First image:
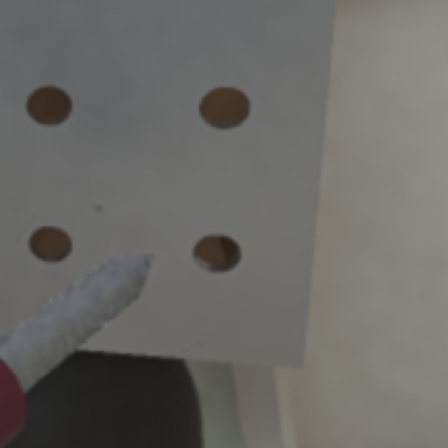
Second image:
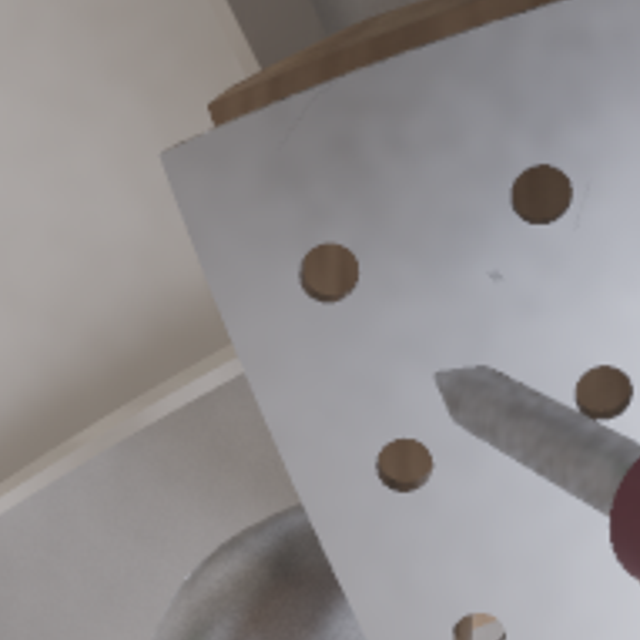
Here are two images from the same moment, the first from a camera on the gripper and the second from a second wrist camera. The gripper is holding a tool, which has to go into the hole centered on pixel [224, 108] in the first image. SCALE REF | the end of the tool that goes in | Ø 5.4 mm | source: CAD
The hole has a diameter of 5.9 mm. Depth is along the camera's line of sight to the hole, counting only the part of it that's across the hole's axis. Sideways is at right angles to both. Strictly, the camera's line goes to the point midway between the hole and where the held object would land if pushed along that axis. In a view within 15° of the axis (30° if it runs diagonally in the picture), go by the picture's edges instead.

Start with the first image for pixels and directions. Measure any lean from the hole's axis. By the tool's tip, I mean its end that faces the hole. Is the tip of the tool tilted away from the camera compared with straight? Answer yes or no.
yes

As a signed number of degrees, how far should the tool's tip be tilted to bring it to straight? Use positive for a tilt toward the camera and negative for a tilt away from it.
+11°

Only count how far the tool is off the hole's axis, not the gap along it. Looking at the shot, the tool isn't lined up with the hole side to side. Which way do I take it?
Right

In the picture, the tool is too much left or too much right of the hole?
Too much left

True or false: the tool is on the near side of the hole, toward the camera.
False

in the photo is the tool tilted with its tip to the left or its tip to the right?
right

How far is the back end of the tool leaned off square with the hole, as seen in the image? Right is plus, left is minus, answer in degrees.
-25°
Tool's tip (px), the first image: (150,256)
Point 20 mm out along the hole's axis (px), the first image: (245,177)
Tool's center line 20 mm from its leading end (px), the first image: (69,320)
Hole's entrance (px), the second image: (404,465)
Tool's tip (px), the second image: (437,375)
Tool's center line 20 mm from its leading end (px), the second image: (546,436)
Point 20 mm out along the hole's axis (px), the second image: (390,557)
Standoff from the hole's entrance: 16 mm
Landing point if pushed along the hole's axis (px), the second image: (446,318)
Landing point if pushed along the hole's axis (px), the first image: (144,194)
